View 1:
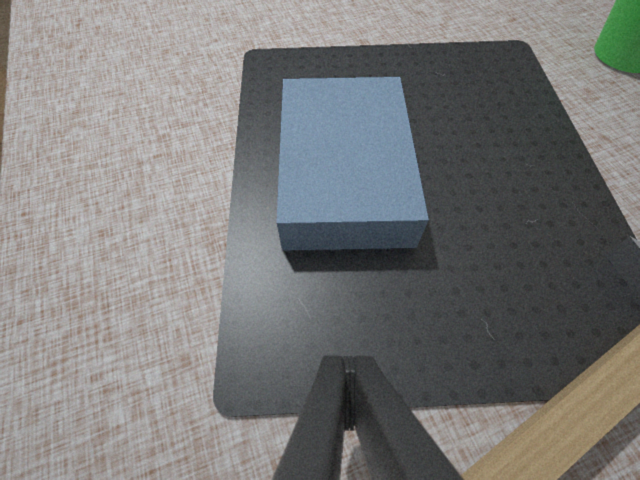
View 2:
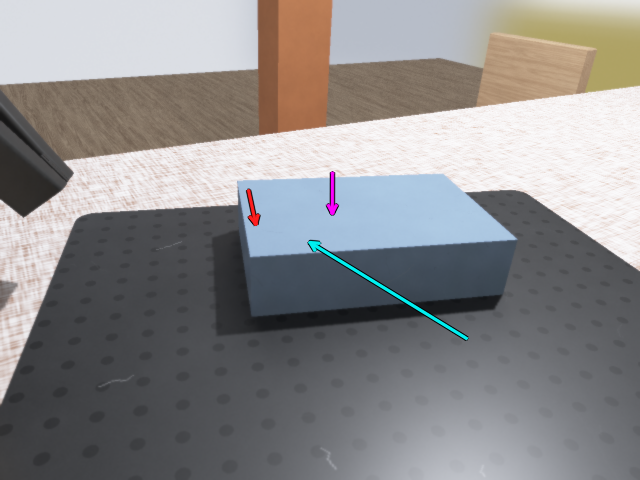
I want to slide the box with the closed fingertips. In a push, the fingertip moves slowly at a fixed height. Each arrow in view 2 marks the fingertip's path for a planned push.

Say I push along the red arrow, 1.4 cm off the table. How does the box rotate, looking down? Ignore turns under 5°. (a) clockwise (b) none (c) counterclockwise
c
